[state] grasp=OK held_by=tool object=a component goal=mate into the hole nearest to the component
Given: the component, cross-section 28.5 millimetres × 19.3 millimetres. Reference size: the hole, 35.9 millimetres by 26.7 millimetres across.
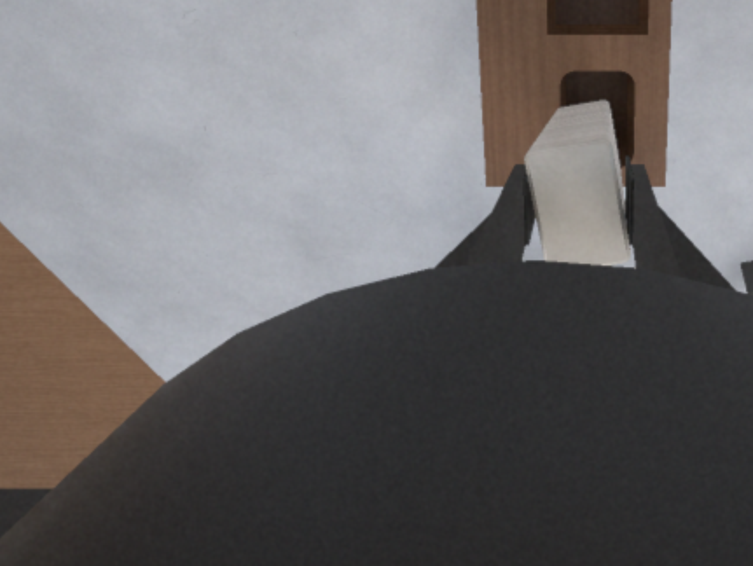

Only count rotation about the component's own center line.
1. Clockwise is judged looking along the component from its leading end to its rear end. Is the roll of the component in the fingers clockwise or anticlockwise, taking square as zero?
Clockwise

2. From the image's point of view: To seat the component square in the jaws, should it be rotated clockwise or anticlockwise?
Clockwise
